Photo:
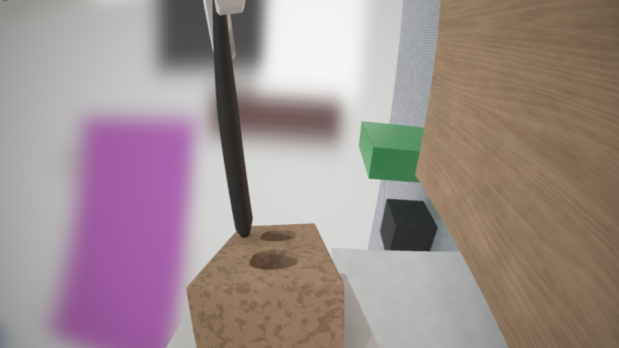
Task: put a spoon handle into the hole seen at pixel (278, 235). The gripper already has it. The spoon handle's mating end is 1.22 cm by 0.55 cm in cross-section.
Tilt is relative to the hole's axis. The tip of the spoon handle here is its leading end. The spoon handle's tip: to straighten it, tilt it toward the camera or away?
Toward, by 20°.

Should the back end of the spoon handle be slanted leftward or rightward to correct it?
It should be slanted rightward.

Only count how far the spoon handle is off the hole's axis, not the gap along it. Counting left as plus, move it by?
-12 mm

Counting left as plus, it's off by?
12 mm

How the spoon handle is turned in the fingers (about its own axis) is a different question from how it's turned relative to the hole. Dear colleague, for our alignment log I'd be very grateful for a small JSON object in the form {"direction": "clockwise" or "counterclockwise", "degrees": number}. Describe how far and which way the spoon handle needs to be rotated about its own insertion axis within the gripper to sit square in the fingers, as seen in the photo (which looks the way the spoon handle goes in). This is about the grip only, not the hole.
{"direction": "counterclockwise", "degrees": 20}

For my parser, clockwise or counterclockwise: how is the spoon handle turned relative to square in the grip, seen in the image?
clockwise
